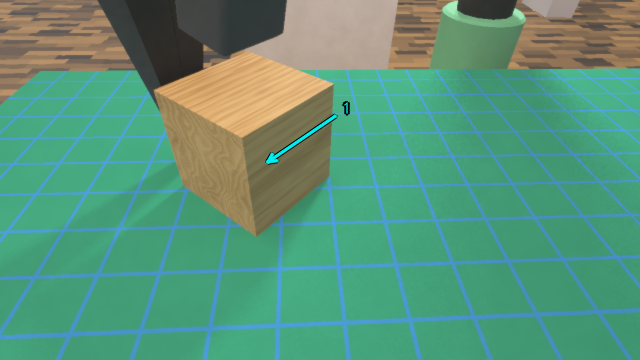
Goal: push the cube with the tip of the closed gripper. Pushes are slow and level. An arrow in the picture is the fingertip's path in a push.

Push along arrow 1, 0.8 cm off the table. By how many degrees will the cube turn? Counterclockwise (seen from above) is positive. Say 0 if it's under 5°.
0
